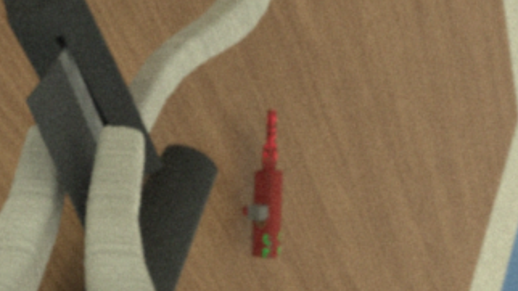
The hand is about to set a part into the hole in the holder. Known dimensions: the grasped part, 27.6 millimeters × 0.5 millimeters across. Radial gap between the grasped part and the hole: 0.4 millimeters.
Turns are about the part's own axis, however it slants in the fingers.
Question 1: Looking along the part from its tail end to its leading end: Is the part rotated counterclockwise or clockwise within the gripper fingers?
Counterclockwise
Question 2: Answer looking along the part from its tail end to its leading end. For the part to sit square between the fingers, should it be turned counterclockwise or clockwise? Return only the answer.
Clockwise
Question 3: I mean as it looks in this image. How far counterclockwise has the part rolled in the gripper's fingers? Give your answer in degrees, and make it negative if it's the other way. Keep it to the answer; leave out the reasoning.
22.9
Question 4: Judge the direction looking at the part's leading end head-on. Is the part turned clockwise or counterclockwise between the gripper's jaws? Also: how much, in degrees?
Clockwise, 22.9°
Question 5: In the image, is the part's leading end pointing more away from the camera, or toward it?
Away
